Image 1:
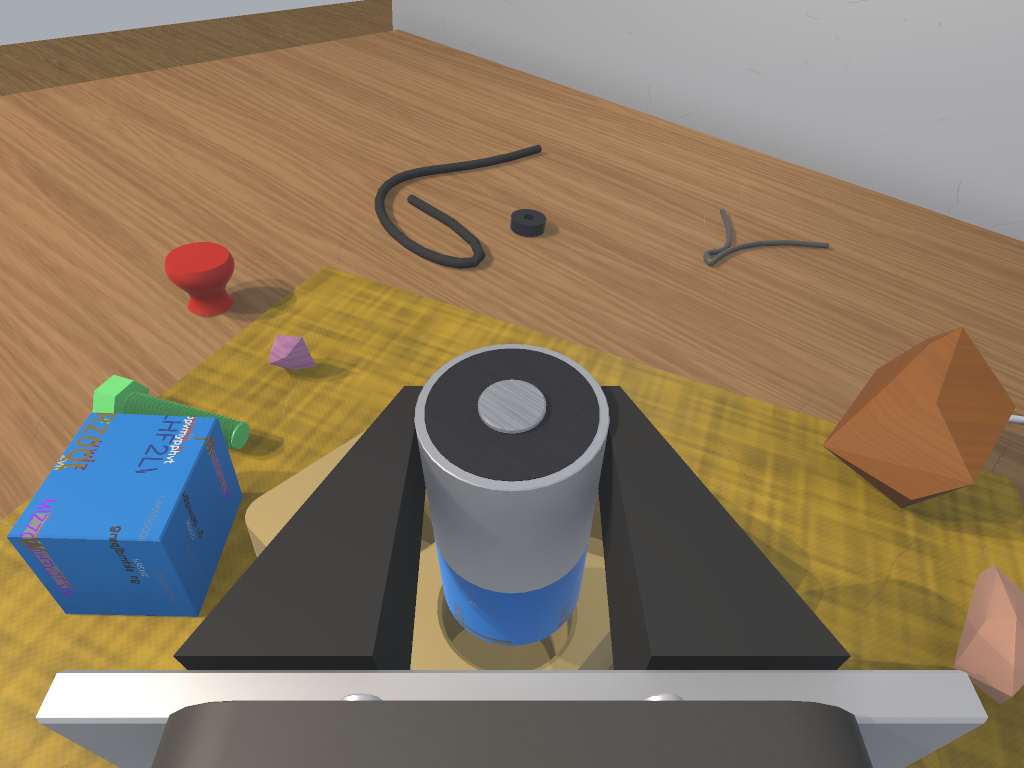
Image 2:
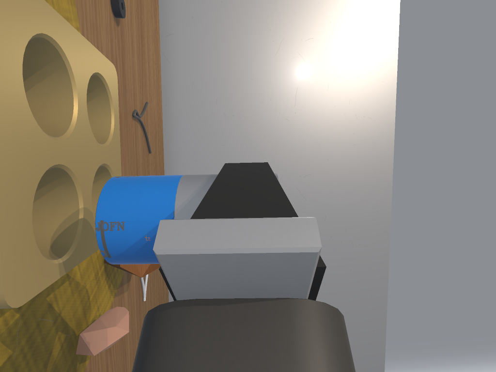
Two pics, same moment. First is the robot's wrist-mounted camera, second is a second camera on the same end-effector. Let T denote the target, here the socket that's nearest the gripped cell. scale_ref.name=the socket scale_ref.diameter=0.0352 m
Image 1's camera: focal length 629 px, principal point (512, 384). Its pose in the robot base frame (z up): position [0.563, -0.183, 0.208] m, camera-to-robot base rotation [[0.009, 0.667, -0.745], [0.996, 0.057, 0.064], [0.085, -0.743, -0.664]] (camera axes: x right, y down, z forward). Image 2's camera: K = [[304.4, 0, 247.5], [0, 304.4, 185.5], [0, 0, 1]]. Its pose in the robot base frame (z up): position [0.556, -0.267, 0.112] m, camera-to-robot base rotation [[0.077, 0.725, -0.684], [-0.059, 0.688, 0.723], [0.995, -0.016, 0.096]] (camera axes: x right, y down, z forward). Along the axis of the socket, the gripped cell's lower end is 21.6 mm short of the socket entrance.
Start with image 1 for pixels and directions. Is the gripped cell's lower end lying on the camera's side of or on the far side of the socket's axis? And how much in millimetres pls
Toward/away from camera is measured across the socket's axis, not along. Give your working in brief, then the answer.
Image 1: tip at (512, 577), socket at (507, 605)
Image 2: tip at (117, 219), socket at (61, 213)
Let g be the gap along the axis, d the offset away from image 1's camera, and s the offset to the right in image 1
s ≈ -0.1 mm
In image 1 it looks 6.6 mm out along the axis: 0.49 g + 0.87 d = 6.6
In image 2 it looks 17.9 mm out along the axis: 0.9 g + 0.32 d + 0.29 s = 17.9
Solving: g = 21.5 mm, d = -4.5 mm
=> 4.5 mm to the camera's side
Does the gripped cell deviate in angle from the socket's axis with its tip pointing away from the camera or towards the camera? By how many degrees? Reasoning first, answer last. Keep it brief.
Tip at (512, 577)
50 mm back along its center line: (512, 448)
If it were straight, that would be at (534, 432)
The difference has a component of 17.6 px towards the camera
At about 3.95 px/mm, that's 17.6 / 3.95 = 4.5 mm
Its back end leans asin(4.5 / 50) = 5° that way, so its tip points away from the camera
=> 5° away
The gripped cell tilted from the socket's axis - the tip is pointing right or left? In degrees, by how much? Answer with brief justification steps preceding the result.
Tip at (512, 577)
50 mm back along its center line: (512, 448)
If it were straight, that would be at (534, 432)
The difference has a component of 19.9 px left
At about 5.42 px/mm, that's 19.9 / 5.42 = 3.7 mm
Its back end leans asin(3.7 / 50) = 4° that way, so its tip points right
=> 4° right
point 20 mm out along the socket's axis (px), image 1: (514, 564)
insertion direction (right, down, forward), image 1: [-0.09, 0.74, 0.66]
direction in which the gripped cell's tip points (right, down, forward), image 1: [0.00, 0.69, 0.72]
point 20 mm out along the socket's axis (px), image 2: (115, 211)
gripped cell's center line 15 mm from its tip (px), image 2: (156, 219)
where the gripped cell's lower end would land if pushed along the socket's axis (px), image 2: (57, 221)
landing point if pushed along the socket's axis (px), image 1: (504, 621)
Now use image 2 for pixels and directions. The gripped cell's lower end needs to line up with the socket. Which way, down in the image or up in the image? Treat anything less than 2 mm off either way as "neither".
up
